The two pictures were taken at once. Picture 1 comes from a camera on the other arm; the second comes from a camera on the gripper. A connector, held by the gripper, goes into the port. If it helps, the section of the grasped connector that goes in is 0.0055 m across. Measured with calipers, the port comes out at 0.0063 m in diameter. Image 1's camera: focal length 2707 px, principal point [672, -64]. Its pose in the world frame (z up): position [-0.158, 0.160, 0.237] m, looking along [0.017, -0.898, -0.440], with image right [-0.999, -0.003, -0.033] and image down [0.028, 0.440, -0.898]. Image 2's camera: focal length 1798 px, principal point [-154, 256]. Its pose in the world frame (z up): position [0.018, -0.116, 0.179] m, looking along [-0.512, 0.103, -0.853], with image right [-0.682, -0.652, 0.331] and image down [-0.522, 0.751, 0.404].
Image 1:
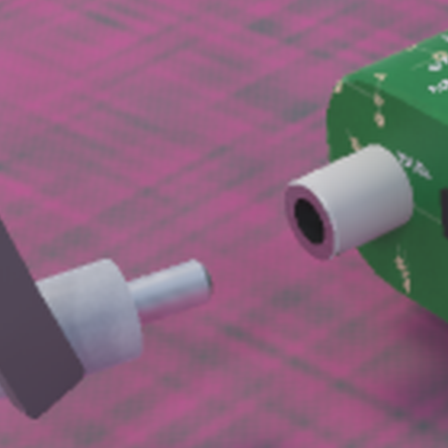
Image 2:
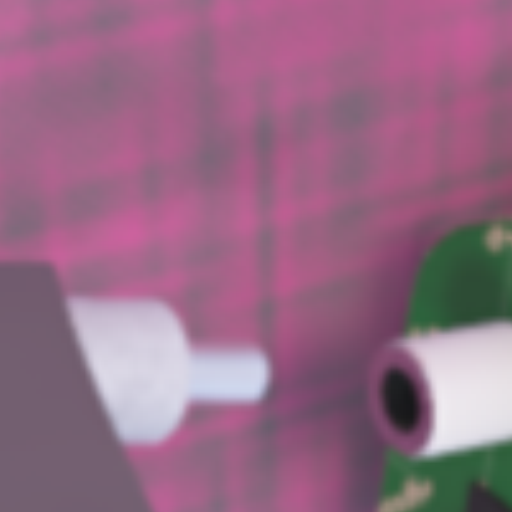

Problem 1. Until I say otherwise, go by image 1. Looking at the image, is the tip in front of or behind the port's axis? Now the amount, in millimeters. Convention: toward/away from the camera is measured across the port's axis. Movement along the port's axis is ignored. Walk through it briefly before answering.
Image 1: tip at [206, 279], port at [309, 221]
Image 2: tip at [255, 371], port at [400, 400]
Let g be the gap along the axis, d the offset away from image 1's camera, and s the offset downward in image 1
s ≈ 0.8 mm
In image 1 it looks 14.0 mm out along the axis: 0.88 g + 0.47 d = 14.0
In image 2 it looks -4.9 mm across the axis (down is positive): -1.0 d + 0.03 s = -4.9
Solving: g = 13.3 mm, d = 4.9 mm
=> Behind, 4.9 mm

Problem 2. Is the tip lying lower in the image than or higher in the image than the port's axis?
Lower

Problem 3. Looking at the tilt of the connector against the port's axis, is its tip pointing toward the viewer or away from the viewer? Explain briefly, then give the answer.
If it were straight, the connector would be seen about 64° from end-on
It's seen about 73° from end-on
Its back end leans 73 - 64 = 9° away from the viewer, so its tip points toward the viewer
=> Toward

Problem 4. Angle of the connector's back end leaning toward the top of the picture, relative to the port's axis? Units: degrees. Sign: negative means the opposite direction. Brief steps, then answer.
Tip at [206, 279]
10 mm back along its center line: [129, 305]
If it were straight, that would be at [136, 313]
The difference has a component of 9.8 px toward the top of the picture
At about 8.42 px/mm, that's 9.8 / 8.42 = 1.2 mm
Its back end leans asin(1.2 / 10) = 7° that way, so its tip points toward the bottom of the picture
=> +7
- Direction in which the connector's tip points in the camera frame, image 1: [0.84, -0.26, 0.47]
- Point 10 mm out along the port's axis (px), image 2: [305, 418]
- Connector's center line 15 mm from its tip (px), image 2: [109, 370]
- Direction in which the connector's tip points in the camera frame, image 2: [0.92, 0.03, 0.38]
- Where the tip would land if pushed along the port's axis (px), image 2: [382, 348]
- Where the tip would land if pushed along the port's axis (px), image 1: [295, 236]
